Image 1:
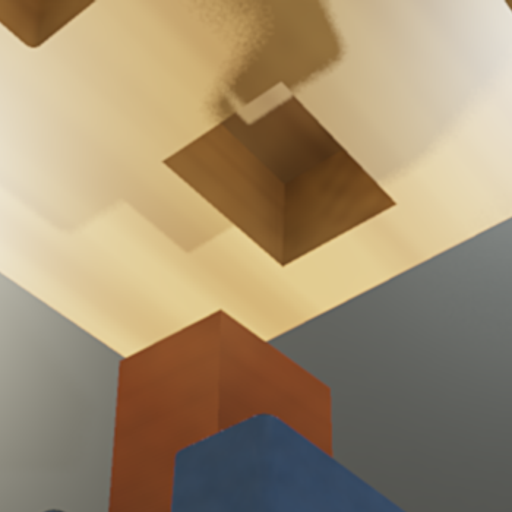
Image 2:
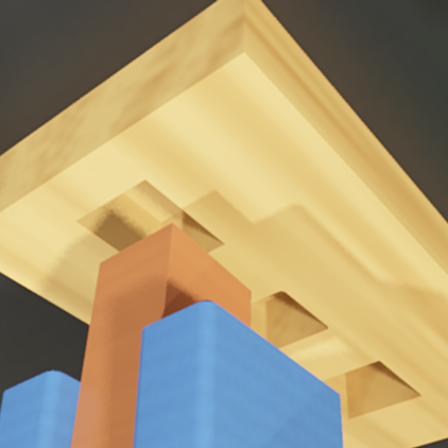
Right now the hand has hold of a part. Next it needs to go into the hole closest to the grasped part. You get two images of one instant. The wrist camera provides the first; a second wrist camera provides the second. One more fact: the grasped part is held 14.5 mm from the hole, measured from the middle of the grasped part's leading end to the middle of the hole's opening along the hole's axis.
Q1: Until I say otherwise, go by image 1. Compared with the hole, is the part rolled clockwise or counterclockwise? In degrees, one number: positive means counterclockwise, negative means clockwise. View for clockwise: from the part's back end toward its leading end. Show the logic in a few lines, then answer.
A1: Across its leading end, its midline runs from (182, 391) to (275, 348)
Matched to the hole, that would run from (182, 392) to (274, 348)
So it's rolled about 0°
Answer: 0
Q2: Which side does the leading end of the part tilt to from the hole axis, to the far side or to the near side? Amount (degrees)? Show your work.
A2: If it were straight, the part would be seen about 53° from end-on
It's seen about 56° from end-on
Its back end leans 56 - 53 = 3° to the far side, so its leading end points to the near side
Answer: 3 degrees to the near side
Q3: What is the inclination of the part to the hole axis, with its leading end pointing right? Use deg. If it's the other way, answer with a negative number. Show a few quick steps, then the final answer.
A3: Leading end at (227, 370)
10 mm back along its center line: (225, 465)
If it were straight, that would be at (222, 462)
The difference has a component of 2.8 px right
At about 11.42 px/mm, that's 2.8 / 11.42 = 0.2 mm
Its back end leans asin(0.2 / 10) = 1° that way, so its leading end points left
Answer: -1
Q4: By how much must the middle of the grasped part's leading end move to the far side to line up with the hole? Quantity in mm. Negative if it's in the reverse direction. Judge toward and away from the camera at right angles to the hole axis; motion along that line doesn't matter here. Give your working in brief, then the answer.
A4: Image 1: leading end at (227, 370), hole at (282, 183)
Image 2: leading end at (177, 274), hole at (151, 232)
Let g be the gap along the axis, d the offset away from image 1's camera, and s the offset to the right in image 1
s ≈ -4.3 mm
In image 1 it looks 16.6 mm out along the axis: 0.69 g + 0.73 d + 0.02 s = 16.6
In image 2 it looks 4.9 mm out along the axis: 0.77 g - 0.64 d + 0.05 s = 4.9
Solving: g = 14.4 mm, d = 9.3 mm
Answer: -9.3
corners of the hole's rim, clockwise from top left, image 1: (161, 161), (281, 81), (397, 204), (282, 267)
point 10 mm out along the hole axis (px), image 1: (280, 265)
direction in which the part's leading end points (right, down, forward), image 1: [-0.01, -0.90, 0.44]
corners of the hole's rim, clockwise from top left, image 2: (75, 221), (145, 179), (225, 244), (157, 278)
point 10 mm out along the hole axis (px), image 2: (147, 288)
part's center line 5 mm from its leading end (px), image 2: (174, 305)
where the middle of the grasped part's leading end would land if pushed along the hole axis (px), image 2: (181, 189)
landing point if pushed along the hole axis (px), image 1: (233, 253)
